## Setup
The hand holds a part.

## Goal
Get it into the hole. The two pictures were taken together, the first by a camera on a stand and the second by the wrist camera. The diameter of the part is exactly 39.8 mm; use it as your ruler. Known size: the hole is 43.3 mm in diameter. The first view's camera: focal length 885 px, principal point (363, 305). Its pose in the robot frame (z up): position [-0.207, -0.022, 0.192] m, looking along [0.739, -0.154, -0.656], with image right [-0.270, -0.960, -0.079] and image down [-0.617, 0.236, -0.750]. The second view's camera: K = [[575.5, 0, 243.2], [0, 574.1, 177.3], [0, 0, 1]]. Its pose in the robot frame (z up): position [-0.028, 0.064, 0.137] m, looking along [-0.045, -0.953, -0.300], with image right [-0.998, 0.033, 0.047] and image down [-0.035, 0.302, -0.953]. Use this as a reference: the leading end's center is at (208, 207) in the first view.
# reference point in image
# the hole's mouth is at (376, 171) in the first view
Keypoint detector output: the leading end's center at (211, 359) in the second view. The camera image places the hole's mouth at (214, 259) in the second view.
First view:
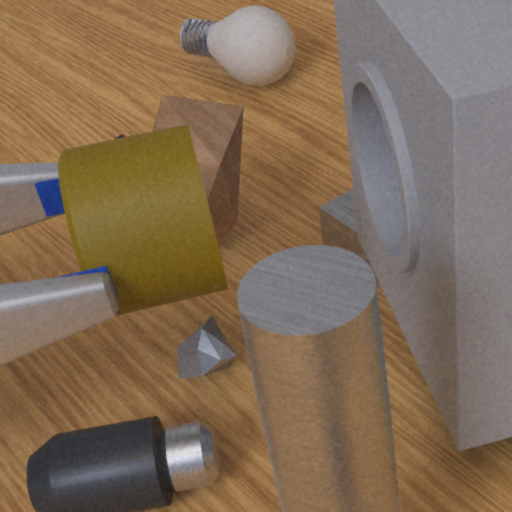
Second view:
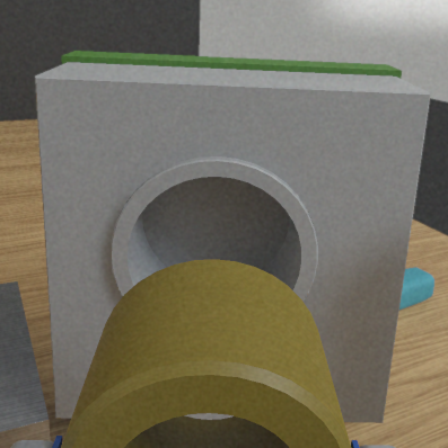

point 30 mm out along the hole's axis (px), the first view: (256, 197)
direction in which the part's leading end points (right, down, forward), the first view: [0.96, -0.24, 0.15]
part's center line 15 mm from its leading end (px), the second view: (209, 418)
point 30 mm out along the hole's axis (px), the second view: (212, 325)
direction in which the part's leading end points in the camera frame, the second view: [-0.03, -0.30, 0.95]
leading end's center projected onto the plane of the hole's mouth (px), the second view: (214, 258)
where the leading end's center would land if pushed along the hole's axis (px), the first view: (376, 170)
